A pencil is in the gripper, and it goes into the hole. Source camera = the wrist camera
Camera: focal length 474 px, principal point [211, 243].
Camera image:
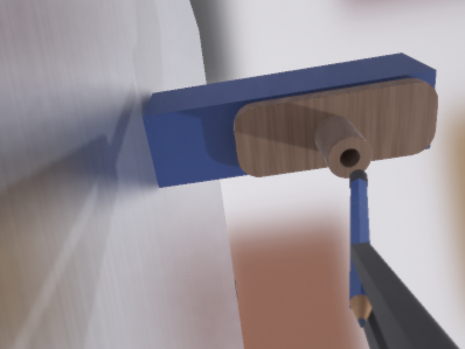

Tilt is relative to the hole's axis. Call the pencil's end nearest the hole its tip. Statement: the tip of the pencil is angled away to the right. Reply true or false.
true

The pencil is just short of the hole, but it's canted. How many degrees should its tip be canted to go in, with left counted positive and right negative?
+14°

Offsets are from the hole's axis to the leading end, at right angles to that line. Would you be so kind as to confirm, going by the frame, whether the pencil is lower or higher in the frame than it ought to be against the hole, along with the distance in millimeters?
Lower, 2.8 mm

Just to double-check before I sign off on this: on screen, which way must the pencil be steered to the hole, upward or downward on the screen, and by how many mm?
Upward, 2.8 mm

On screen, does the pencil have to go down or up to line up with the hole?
Up

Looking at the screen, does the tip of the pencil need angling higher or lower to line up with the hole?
Lower

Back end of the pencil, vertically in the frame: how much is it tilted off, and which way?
4°, down

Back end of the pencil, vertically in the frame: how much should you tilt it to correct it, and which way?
4°, up
